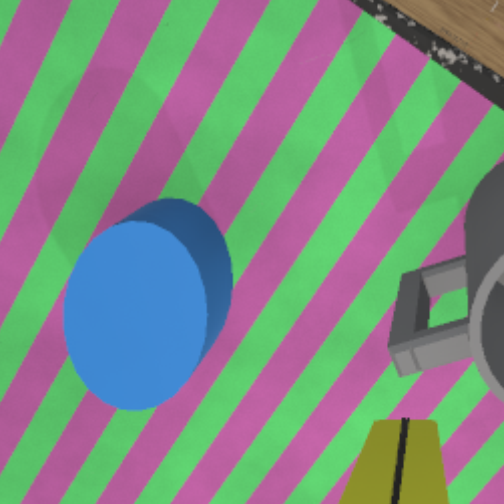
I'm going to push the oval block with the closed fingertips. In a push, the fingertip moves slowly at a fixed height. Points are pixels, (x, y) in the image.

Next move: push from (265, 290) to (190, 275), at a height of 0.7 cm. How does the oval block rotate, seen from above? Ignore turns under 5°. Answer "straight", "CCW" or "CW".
CCW
